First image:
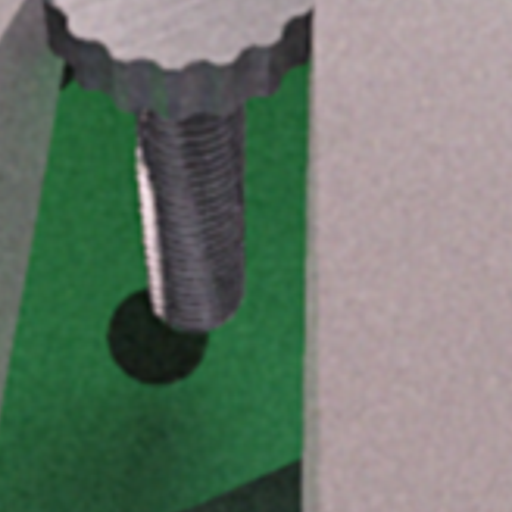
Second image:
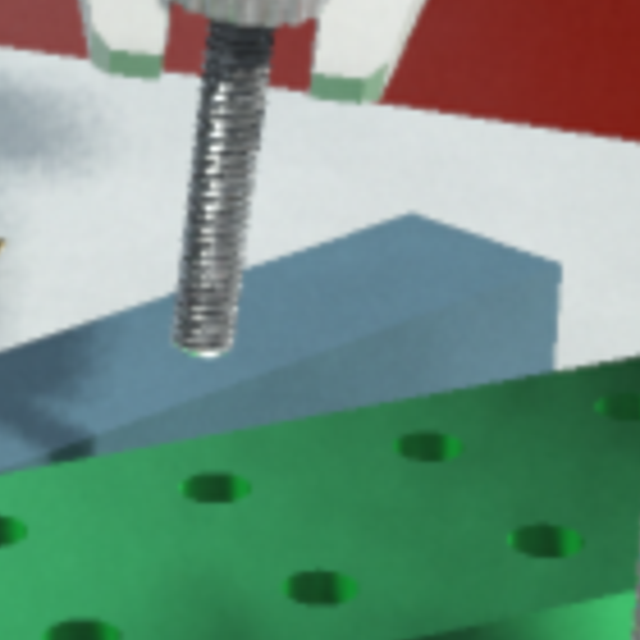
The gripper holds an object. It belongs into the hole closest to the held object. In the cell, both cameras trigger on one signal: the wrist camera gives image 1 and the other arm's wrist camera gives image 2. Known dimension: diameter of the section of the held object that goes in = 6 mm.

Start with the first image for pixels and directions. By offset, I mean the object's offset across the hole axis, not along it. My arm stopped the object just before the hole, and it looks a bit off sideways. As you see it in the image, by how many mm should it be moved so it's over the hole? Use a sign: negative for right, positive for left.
+1.7 mm

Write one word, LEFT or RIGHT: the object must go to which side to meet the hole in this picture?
LEFT

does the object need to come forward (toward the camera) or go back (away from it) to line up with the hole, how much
back, 1.6 mm

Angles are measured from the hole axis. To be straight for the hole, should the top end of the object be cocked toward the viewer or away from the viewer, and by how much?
Toward the viewer, 3.6°

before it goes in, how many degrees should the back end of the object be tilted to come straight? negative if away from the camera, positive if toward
+3.6°

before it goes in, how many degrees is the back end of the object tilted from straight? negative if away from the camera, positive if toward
-3.6°

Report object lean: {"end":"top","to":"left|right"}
{"end":"top","to":"left"}

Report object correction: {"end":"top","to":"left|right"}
{"end":"top","to":"right"}

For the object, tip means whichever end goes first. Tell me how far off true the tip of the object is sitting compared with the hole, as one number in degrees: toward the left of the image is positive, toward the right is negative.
-7.4°
